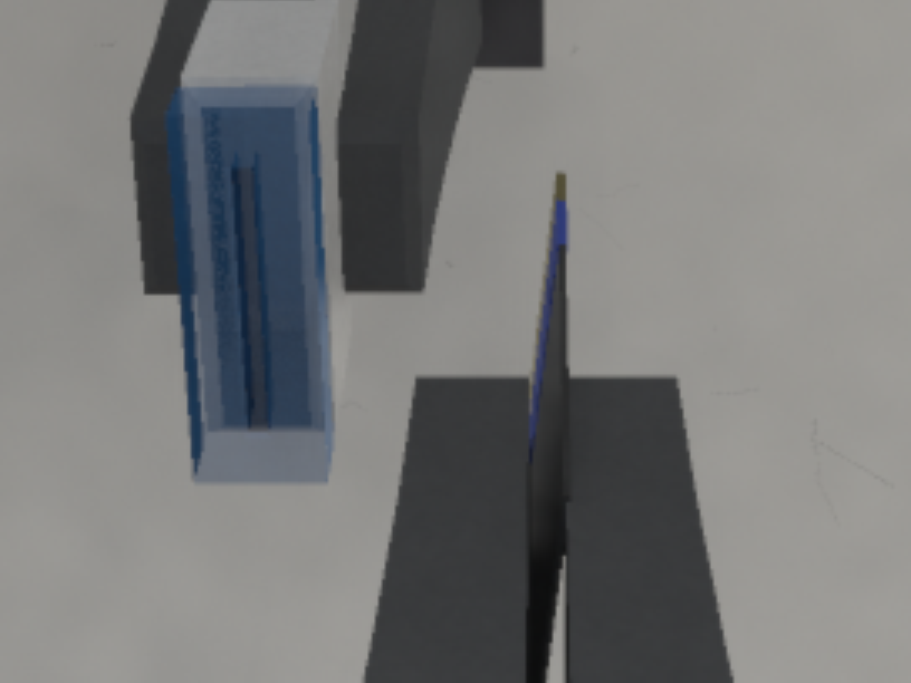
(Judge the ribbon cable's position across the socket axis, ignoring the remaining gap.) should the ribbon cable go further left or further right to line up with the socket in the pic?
further left
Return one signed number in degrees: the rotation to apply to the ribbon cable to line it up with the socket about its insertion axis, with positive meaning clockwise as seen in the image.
-6
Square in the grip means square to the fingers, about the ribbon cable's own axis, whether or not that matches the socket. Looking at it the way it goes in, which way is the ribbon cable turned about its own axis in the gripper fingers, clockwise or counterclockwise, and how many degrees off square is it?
6° clockwise
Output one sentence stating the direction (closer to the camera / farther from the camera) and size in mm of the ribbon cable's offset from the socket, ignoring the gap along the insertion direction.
The ribbon cable is 7 mm closer to the camera.
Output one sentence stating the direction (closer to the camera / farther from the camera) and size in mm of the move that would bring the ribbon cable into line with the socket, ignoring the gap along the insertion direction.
Move it 7 mm farther from the camera.
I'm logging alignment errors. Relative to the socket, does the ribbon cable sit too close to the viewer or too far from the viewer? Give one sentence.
It sits too close to the viewer.
